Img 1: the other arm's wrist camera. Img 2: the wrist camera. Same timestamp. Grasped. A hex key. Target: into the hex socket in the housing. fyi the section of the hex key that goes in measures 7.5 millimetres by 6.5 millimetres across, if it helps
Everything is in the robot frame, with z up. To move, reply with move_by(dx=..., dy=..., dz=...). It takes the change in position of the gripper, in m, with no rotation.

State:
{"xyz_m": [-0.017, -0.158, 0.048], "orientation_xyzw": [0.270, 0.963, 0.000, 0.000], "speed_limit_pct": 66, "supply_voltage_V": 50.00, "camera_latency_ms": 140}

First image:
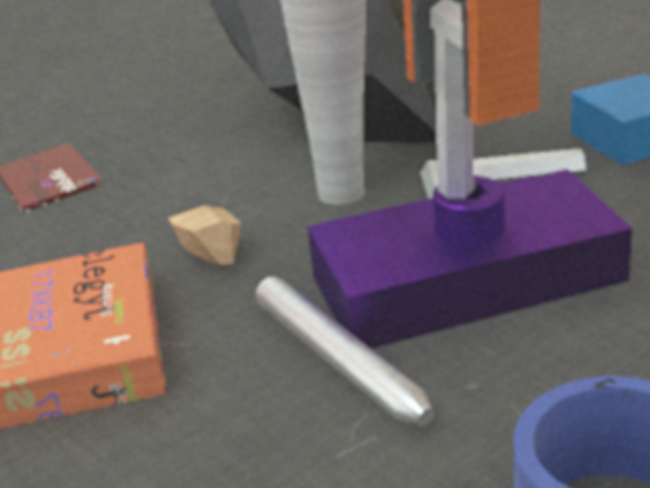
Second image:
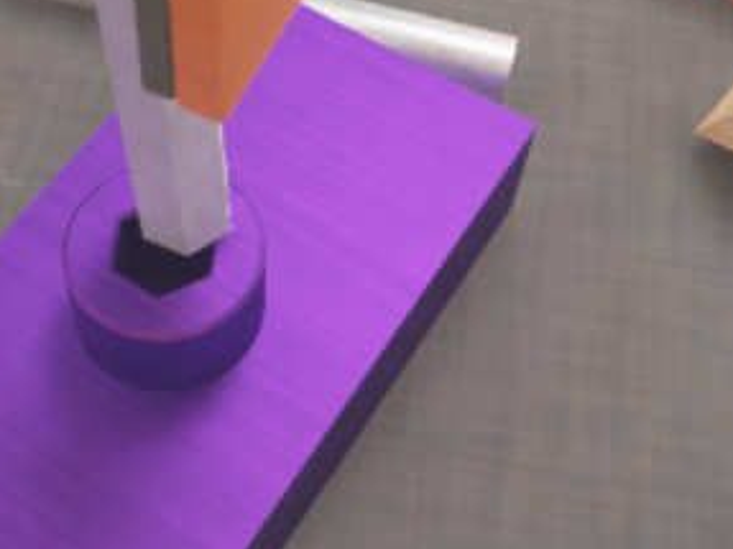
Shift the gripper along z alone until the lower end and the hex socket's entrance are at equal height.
move_by(dx=0.000, dy=0.000, dz=0.000)
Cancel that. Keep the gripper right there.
move_by(dx=0.000, dy=0.000, dz=0.000)
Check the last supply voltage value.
50.00 V
